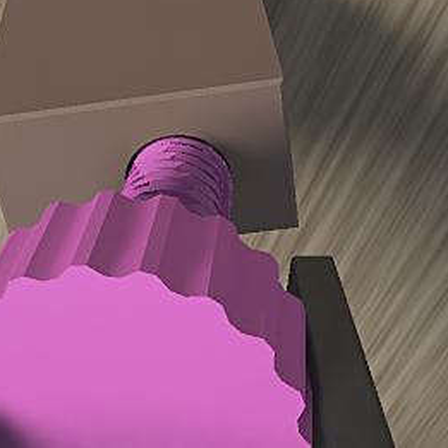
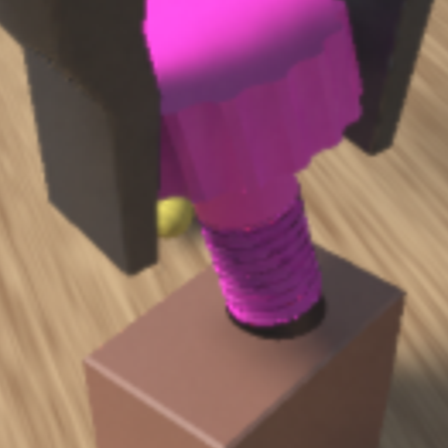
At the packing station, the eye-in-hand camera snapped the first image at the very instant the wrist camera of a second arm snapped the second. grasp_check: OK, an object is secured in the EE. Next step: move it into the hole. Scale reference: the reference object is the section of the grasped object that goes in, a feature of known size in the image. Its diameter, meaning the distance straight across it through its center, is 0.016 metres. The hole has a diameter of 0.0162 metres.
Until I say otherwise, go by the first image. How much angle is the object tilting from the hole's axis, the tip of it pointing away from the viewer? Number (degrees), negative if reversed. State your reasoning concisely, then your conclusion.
Tip at (181, 181)
30 mm back along its center line: (146, 313)
If it were straight, that would be at (193, 345)
The difference has a component of 28.4 px toward the viewer
At about 5.91 px/mm, that's 28.4 / 5.91 = 4.8 mm
Its tail end leans asin(4.8 / 30) = 9° that way, so its tip points away from the viewer
Answer: +9
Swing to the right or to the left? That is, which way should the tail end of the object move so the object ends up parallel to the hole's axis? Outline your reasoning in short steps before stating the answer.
Tip at (181, 181)
30 mm back along its center line: (146, 313)
If it were straight, that would be at (193, 345)
The difference has a component of 44.2 px to the left
At about 8.37 px/mm, that's 44.2 / 8.37 = 5.3 mm
Its tail end leans asin(5.3 / 30) = 10° that way, so its tip points to the right
Answer: Right
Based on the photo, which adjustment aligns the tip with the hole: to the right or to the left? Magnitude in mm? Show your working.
Tip at (181, 181), hole at (177, 177)
Gap along the axis ≈ 1.9 mm
Pushed straight in, it lands at (180, 173)
Its miss has a component of 3.2 px to the right
Scale that way ≈ 6.56 px/mm
Offset = 3.2 / 6.56 = 0.5 mm
Answer: 0.5 mm left
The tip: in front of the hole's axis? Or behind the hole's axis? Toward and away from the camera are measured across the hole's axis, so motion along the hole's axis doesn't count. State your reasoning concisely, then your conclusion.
The first image: tip at (181, 181), hole at (177, 177)
The second image: tip at (274, 292), hole at (276, 305)
Let g be the gap along the axis, d the offset away from the first image's camera, and s the offset to the right in the first image
s ≈ 0.5 mm
In the first image it looks 0.6 mm out along the axis: 0.64 g + 0.77 d = 0.6
In the second image it looks 2.0 mm out along the axis: 0.74 g - 0.45 d + 0.5 s = 2.0
Solving: g = 1.9 mm, d = -0.8 mm
Answer: In front
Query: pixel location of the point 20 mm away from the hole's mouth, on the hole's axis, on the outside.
(184, 276)
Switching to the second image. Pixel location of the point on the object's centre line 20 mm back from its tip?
(246, 195)
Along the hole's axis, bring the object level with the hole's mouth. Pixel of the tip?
(274, 301)
